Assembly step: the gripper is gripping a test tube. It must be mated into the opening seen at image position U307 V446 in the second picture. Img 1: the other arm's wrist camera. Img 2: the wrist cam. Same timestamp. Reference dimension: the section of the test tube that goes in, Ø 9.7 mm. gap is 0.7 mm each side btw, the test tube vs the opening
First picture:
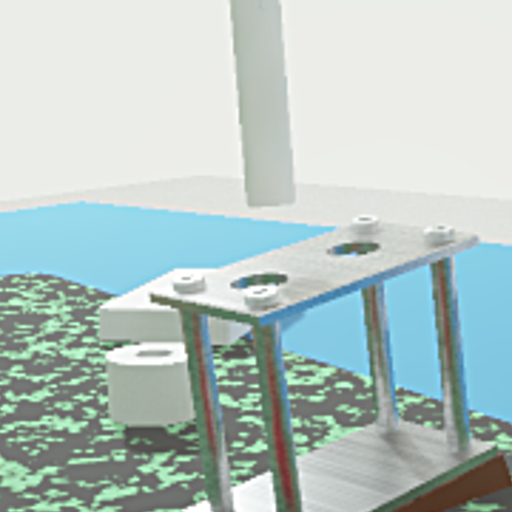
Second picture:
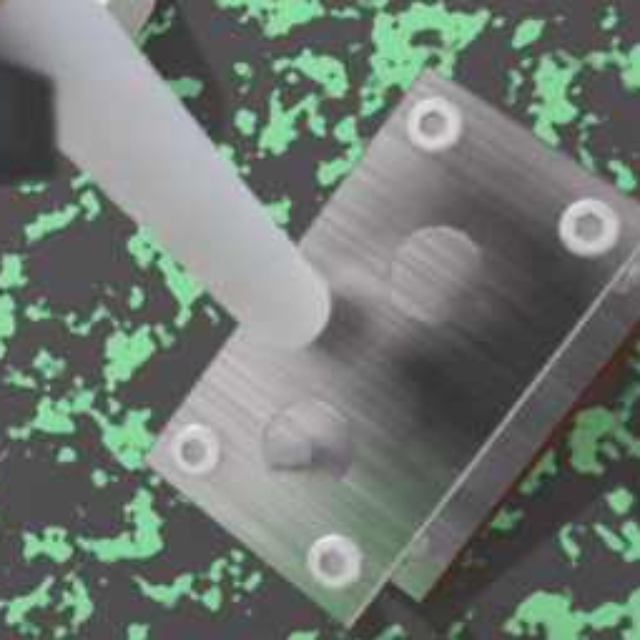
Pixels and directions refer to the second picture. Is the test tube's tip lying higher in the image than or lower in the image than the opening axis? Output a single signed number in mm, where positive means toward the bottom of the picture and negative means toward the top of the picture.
-15
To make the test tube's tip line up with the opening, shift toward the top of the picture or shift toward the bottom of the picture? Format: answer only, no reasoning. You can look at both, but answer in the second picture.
Down
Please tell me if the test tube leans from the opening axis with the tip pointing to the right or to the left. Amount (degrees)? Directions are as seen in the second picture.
0 deg
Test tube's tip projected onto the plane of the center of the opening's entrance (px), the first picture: (278, 260)
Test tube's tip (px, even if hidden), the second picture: (289, 310)
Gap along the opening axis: 11 mm
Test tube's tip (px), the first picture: (271, 205)
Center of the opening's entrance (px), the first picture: (259, 281)
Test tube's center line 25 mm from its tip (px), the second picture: (225, 240)
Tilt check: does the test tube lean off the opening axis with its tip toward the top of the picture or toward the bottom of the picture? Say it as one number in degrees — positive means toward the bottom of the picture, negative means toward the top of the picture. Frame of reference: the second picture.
11
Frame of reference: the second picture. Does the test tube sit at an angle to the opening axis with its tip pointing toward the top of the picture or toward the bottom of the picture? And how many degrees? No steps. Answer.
11 deg down
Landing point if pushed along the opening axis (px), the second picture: (313, 318)
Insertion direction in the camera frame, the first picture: [0.10, 0.95, 0.28]
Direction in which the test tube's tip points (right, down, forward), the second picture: [0.39, 0.26, 0.88]
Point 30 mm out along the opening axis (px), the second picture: (233, 441)
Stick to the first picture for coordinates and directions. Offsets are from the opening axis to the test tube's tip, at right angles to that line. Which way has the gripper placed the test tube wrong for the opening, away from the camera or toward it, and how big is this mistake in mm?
Away from the camera, 14 mm.
